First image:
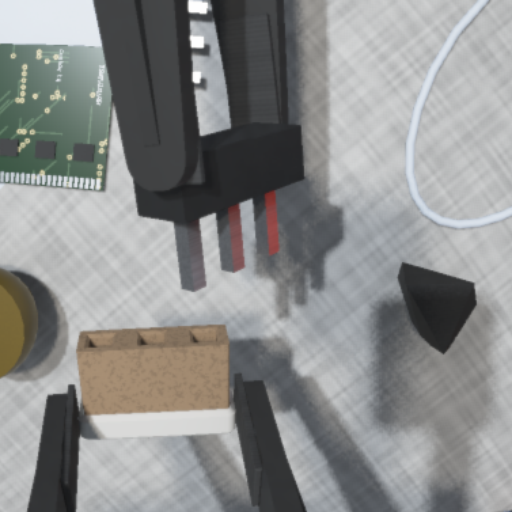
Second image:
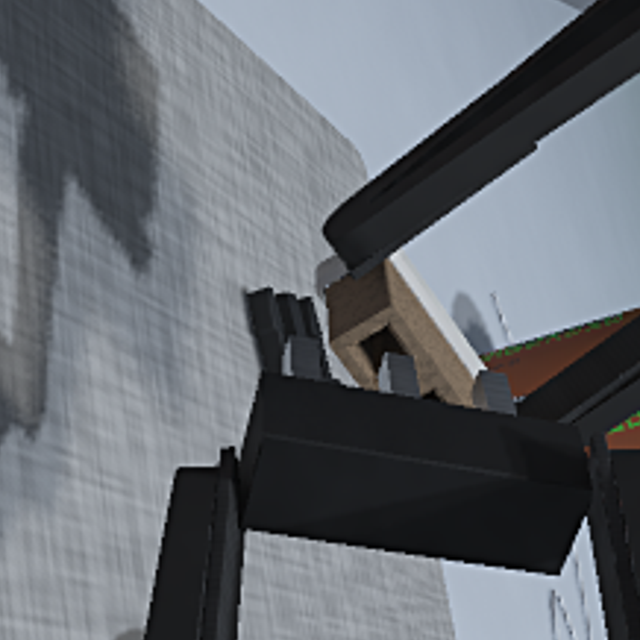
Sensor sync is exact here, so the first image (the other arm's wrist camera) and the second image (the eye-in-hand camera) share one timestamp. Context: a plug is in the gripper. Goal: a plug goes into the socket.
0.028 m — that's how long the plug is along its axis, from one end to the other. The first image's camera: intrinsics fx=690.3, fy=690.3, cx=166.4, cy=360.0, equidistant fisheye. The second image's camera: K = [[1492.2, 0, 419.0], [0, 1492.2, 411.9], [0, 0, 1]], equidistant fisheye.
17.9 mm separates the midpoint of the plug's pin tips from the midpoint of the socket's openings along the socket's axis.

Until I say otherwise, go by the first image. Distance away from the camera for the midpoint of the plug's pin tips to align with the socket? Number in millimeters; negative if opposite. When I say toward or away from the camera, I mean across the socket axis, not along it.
3.9
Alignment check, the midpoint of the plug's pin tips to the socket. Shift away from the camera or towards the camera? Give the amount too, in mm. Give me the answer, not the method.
away, 3.9 mm
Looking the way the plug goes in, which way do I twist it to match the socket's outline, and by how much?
Clockwise, 43°
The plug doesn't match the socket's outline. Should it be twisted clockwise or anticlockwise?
clockwise
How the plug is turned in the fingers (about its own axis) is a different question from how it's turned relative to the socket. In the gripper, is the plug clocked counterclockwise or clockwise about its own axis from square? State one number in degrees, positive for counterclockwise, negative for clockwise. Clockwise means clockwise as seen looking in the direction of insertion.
-17
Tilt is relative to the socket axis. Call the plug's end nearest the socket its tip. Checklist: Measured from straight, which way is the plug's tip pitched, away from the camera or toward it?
The tip is pitched 2° toward the camera.
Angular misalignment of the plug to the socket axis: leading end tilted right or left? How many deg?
right, 4 degrees
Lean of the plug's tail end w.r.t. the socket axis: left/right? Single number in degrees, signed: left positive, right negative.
4
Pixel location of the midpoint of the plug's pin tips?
(233, 268)
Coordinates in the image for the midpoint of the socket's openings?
(152, 337)
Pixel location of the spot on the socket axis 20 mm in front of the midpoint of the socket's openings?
(147, 255)
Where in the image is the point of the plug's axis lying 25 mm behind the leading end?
(222, 153)
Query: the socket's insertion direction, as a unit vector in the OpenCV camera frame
[0.04, 0.87, 0.49]
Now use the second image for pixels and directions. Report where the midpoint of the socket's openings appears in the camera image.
(426, 415)
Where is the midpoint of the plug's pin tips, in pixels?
(395, 366)
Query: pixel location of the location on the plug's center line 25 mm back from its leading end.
(415, 492)
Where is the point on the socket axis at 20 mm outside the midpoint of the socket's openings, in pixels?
(441, 494)
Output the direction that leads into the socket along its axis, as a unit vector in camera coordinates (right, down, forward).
[-0.09, -0.50, 0.86]
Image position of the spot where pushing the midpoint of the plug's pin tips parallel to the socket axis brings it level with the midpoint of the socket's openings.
(385, 302)
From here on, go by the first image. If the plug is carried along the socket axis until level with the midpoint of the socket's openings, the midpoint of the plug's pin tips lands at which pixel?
(233, 343)
